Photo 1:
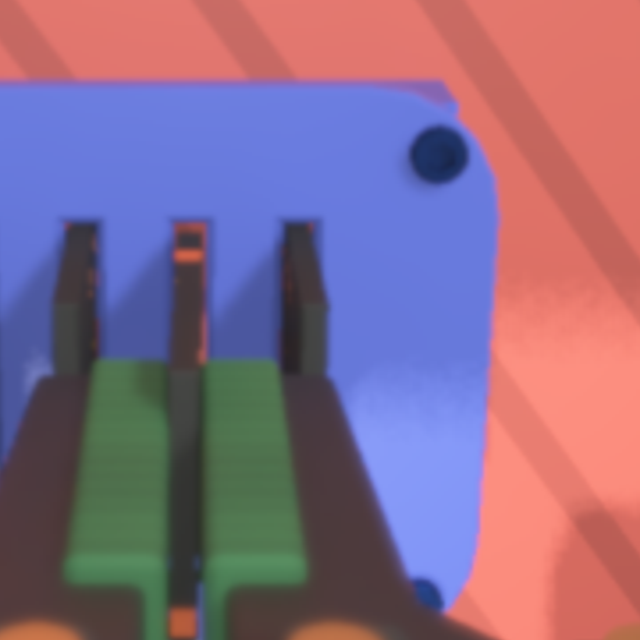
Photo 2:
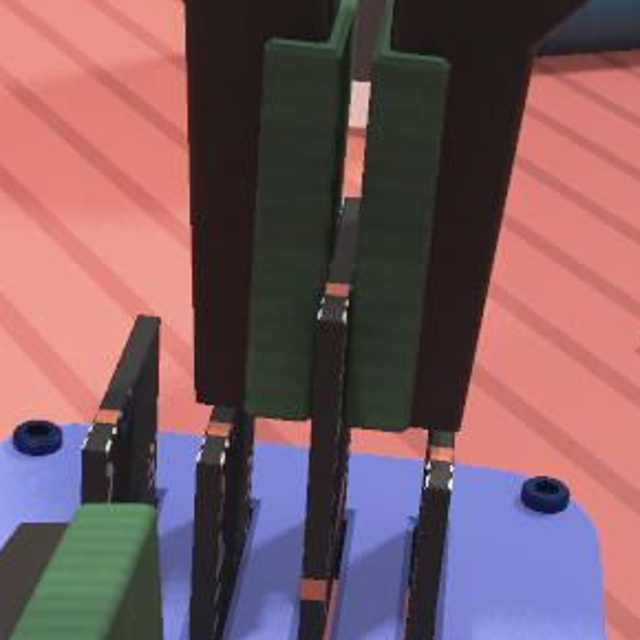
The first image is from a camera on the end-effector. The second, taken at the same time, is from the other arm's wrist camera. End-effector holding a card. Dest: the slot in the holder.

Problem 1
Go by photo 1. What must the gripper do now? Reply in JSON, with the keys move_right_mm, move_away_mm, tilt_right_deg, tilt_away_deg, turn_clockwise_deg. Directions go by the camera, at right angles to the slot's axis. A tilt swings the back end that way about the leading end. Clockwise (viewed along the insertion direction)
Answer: {"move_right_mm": 0.0, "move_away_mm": 0.2, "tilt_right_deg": 1, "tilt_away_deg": 0, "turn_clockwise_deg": 0}
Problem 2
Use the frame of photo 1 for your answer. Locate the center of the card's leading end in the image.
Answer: [189, 363]
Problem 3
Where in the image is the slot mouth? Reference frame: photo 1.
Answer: [189, 361]
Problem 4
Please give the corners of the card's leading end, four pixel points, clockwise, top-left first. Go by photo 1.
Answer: [177, 230], [202, 230], [201, 489], [177, 489]
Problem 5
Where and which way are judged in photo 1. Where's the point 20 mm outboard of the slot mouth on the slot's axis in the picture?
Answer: [190, 457]
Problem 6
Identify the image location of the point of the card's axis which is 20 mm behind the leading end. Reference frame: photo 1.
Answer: [186, 461]
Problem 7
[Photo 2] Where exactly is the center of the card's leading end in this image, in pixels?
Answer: [322, 574]
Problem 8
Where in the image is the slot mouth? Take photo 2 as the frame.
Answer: [321, 585]
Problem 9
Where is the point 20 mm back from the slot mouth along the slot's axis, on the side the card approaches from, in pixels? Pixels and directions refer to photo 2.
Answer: [338, 393]
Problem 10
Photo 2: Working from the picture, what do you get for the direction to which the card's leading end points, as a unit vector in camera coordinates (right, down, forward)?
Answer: [-0.09, 0.86, 0.50]
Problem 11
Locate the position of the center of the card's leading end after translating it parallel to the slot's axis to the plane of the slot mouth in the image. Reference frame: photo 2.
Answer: [322, 583]
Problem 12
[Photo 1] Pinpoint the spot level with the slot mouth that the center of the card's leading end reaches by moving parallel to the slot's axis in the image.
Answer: [189, 359]
